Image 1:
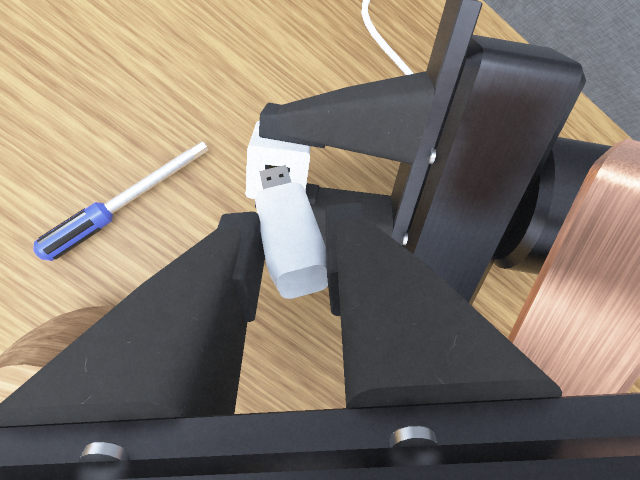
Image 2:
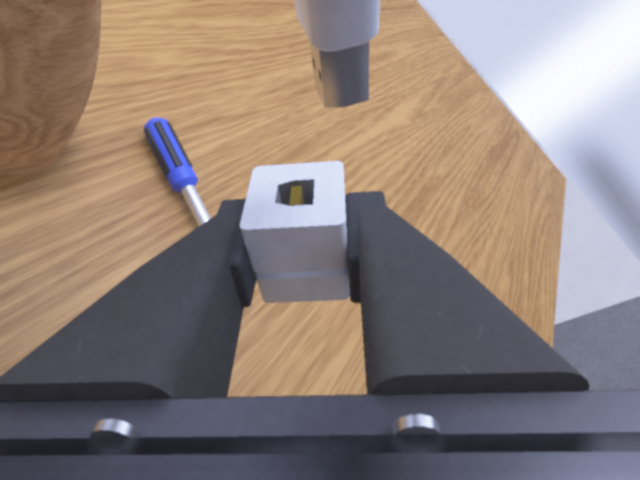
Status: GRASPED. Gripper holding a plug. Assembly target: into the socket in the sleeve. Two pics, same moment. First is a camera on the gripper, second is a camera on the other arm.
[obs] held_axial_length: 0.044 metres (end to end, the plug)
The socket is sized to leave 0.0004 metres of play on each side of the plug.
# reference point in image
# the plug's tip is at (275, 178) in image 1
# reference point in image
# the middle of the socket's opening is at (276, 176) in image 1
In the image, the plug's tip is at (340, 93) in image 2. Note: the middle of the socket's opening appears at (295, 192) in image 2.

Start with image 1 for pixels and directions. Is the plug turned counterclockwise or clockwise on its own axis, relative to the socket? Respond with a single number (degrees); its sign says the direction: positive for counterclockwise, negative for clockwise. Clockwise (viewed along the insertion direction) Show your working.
Across its tip, its midline runs from (261, 181) to (288, 174)
Matched to the socket, that would run from (261, 177) to (288, 178)
So it's rolled about 17° counterclockwise
Final answer: +17
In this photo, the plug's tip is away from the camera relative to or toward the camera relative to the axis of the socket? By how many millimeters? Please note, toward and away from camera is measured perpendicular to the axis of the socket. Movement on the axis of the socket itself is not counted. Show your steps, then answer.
Image 1: tip at (275, 178), socket at (276, 176)
Image 2: tip at (340, 93), socket at (295, 192)
Let g be the gap along the axis, d the offset away from image 1's camera, and s the offset to the right in image 1
s ≈ -0.4 mm
In image 1 it looks 0.6 mm out along the axis: 0.47 g + 0.88 d = 0.6
In image 2 it looks 15.5 mm out along the axis: 0.79 g + 0.14 d - 0.59 s = 15.5
Solving: g = 21.2 mm, d = -10.6 mm
Final answer: toward, 10.6 mm
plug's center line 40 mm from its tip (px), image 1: (299, 268)
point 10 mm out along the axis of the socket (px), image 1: (274, 190)
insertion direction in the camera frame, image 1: [0.00, -0.58, 0.81]
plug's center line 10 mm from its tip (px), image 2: (337, 37)
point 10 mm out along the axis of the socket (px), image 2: (288, 151)
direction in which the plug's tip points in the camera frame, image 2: [0.10, 0.56, 0.83]
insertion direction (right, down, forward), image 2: [0.09, 0.72, 0.68]
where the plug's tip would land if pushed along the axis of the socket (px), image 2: (345, 190)
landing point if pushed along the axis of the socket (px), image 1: (280, 148)
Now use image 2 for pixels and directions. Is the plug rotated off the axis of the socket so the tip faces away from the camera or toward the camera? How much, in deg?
away, 13°
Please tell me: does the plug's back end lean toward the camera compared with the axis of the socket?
yes
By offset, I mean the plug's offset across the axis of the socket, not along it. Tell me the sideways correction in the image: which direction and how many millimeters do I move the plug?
Left, 10.6 mm
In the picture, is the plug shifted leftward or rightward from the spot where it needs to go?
It's shifted rightward.
